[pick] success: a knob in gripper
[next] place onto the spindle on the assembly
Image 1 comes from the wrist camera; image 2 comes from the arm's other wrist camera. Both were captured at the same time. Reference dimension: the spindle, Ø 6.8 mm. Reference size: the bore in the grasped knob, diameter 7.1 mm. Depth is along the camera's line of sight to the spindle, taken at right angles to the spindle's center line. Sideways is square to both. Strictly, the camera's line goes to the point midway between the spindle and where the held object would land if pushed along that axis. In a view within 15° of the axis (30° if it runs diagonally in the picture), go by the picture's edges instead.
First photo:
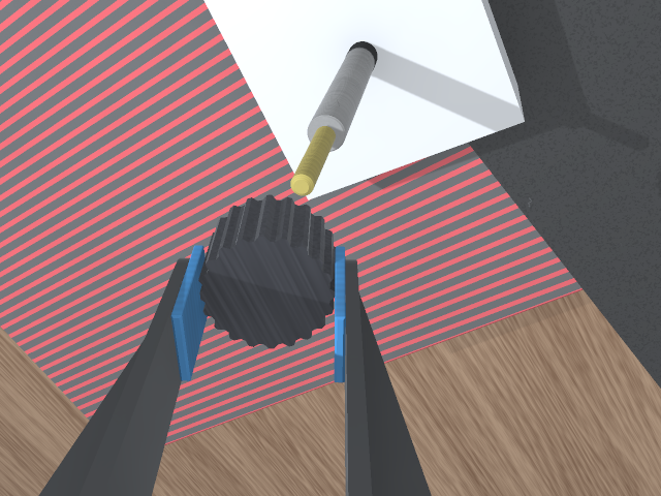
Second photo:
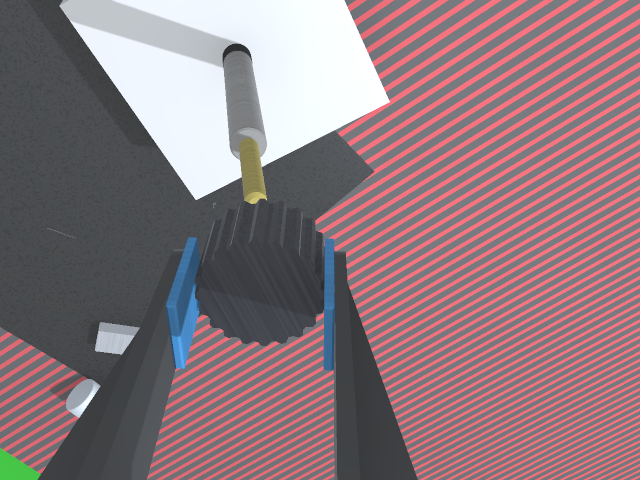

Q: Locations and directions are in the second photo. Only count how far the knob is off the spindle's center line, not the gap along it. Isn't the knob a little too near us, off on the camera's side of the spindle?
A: Yes
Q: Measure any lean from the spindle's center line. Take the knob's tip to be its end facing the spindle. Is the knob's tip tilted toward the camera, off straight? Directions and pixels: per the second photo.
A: No.
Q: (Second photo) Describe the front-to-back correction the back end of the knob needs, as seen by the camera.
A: Leaning away from the camera
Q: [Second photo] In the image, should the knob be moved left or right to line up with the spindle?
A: Left
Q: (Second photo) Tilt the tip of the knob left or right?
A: Left
